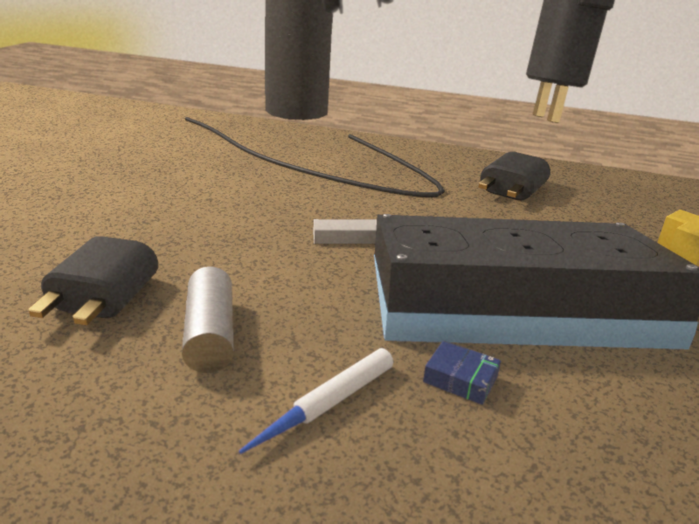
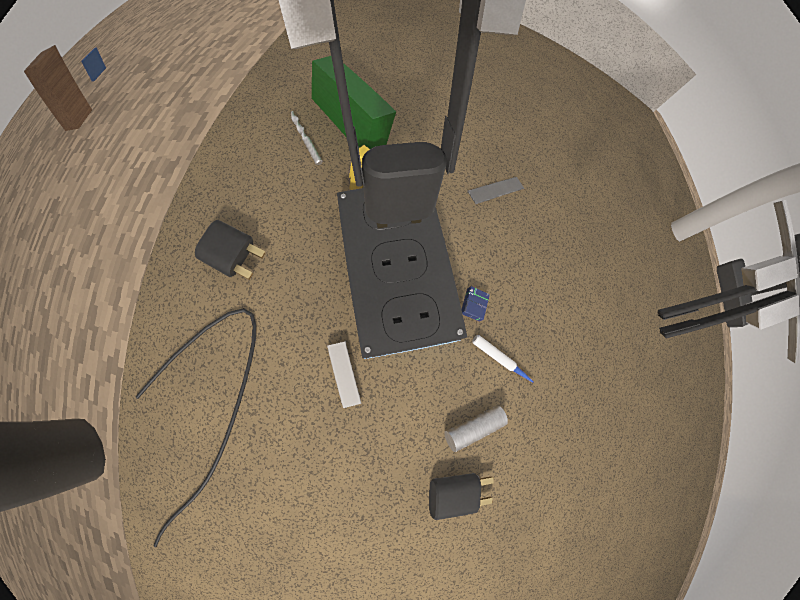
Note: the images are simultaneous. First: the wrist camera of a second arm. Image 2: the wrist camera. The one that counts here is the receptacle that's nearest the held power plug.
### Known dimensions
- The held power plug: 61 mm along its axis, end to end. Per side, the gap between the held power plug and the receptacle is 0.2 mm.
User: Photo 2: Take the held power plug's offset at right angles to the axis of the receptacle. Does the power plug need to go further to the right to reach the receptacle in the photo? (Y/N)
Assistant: Y
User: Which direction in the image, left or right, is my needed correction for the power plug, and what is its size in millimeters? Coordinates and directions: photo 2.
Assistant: Right, 3.7 mm
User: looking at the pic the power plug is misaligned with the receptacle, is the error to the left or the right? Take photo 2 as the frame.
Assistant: to the left
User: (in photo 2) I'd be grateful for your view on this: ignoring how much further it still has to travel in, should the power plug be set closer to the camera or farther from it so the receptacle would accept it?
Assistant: closer
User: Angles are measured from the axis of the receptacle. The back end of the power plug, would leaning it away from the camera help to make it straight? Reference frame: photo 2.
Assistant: No
